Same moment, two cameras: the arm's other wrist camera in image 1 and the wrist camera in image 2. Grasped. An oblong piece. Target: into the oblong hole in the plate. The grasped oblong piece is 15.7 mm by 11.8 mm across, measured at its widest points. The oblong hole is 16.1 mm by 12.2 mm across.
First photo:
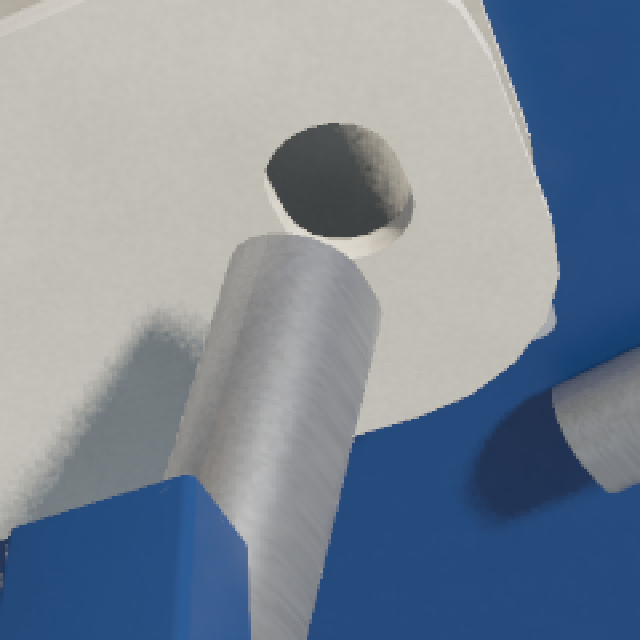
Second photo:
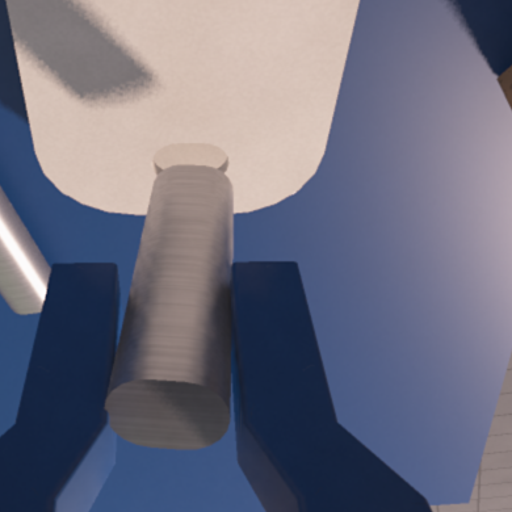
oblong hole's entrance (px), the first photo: (339, 194)
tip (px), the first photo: (306, 290)
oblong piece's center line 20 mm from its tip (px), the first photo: (252, 492)
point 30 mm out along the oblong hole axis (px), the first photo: (366, 443)
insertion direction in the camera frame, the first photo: [0.00, -0.73, 0.68]
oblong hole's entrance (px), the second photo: (190, 163)
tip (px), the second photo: (192, 192)
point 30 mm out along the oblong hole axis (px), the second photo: (194, 285)
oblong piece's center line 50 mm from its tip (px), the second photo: (170, 380)
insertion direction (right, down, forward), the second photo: [0.00, -0.73, 0.68]
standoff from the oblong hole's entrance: 11 mm
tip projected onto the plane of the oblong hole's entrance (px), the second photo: (191, 150)
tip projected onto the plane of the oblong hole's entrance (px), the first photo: (300, 207)
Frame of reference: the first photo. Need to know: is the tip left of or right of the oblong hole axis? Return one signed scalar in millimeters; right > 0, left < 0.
-4
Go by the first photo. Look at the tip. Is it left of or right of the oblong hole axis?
left
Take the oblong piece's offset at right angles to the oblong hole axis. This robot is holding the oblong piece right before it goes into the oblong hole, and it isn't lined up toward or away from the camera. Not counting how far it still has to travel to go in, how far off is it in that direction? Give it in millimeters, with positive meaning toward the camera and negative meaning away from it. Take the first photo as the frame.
-1 mm
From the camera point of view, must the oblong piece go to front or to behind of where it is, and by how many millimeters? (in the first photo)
To front, 1 mm
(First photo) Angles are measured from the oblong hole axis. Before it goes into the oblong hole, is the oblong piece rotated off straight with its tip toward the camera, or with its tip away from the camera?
It's rotated with its tip toward the camera.
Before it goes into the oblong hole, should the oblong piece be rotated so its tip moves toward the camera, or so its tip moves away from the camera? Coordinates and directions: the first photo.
It should be rotated so its tip moves away from the camera.
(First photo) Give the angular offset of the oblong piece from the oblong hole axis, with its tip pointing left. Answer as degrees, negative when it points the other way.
-16
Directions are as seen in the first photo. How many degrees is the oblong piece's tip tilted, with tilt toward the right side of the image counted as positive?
16°
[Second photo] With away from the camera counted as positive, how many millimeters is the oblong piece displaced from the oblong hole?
-4 mm
